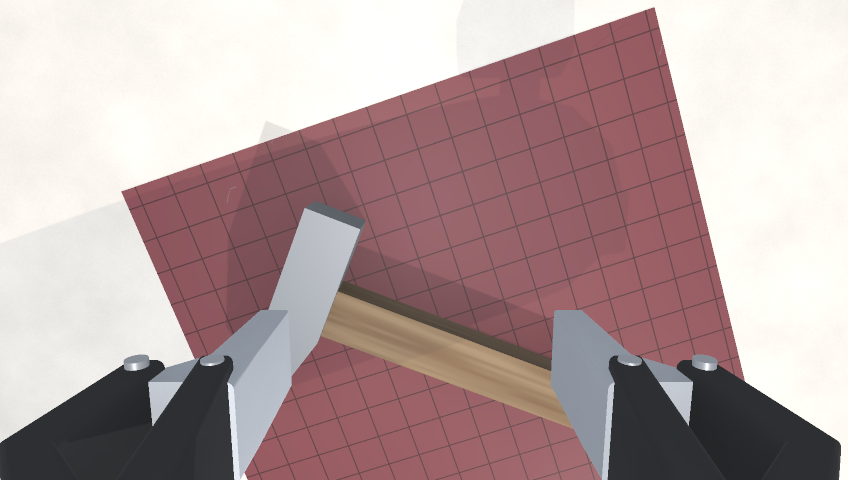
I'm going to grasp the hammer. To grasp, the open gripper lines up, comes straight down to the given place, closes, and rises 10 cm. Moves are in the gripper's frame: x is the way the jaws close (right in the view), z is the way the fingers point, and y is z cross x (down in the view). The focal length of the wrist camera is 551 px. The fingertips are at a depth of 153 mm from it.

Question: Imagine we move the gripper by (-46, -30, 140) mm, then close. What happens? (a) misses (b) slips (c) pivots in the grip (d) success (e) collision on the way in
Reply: b

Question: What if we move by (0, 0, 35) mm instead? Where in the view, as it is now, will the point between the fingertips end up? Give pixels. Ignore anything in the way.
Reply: (421, 309)

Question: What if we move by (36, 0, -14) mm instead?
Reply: (561, 369)

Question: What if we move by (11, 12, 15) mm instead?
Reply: (455, 367)

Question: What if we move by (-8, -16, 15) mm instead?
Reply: (393, 279)

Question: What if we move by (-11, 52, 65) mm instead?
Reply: (395, 408)

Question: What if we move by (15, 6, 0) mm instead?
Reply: (475, 368)

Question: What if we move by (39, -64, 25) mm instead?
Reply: (549, 118)

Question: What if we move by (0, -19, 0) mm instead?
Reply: (421, 284)
